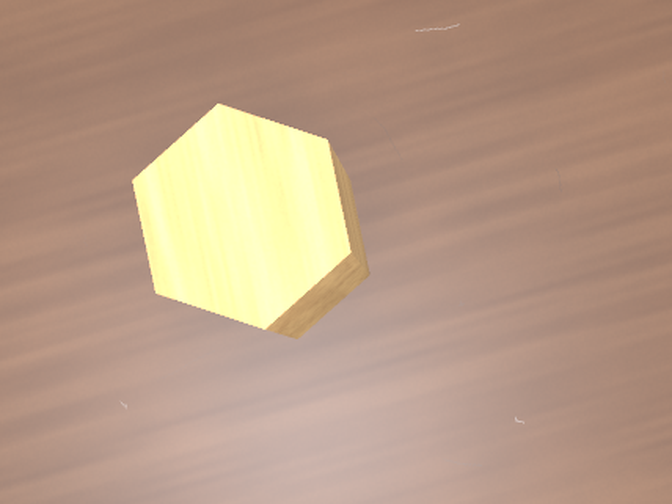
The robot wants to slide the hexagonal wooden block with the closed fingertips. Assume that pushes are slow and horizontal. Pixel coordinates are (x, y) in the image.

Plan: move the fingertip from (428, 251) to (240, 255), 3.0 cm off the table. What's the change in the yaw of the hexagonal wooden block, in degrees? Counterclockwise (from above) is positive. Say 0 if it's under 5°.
-36
